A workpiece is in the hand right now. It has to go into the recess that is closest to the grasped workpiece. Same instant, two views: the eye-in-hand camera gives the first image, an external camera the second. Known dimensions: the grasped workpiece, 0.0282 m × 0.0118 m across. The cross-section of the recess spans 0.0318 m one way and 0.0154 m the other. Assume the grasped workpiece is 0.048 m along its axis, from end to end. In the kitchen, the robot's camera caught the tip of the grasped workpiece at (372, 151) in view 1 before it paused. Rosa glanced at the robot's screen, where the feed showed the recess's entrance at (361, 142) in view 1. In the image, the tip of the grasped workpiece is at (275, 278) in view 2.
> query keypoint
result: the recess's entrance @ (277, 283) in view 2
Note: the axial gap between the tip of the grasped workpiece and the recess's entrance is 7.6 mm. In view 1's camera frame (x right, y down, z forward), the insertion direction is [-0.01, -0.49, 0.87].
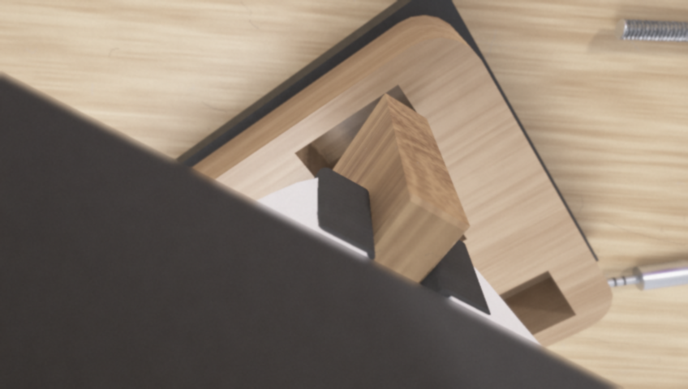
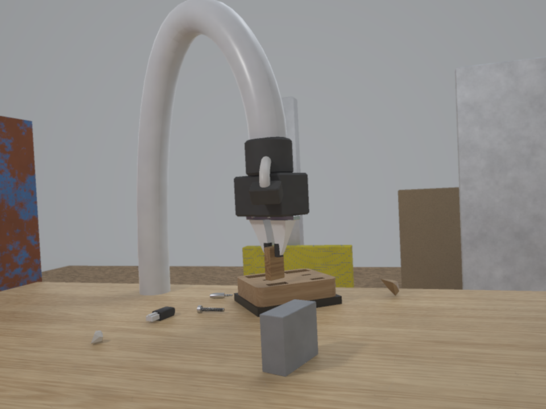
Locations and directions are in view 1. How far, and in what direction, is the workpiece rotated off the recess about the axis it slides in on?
23 degrees counterclockwise

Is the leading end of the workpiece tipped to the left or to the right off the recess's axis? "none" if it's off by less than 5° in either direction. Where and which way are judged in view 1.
none

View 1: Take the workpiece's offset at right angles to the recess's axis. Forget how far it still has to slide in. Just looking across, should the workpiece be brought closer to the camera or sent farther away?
farther away

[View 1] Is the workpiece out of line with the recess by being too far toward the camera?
Yes

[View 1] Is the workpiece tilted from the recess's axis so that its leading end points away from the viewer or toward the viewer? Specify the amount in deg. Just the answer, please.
0°

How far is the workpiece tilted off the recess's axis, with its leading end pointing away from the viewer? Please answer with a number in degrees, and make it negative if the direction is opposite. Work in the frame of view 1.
0
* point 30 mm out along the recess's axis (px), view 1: (366, 201)
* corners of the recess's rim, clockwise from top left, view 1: (294, 153), (398, 84), (430, 132), (328, 195)
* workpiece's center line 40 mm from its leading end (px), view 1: (384, 246)
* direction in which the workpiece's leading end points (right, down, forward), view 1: [-0.01, -0.49, 0.87]
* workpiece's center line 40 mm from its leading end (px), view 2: (273, 251)
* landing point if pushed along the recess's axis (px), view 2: (275, 284)
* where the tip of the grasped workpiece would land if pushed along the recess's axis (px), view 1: (370, 139)
